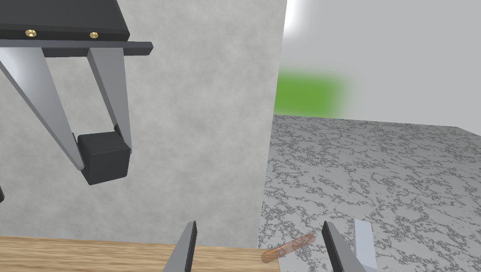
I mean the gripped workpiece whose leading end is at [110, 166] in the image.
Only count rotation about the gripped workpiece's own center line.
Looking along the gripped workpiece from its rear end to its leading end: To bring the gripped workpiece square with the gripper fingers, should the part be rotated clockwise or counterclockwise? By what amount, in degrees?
Clockwise, 8°
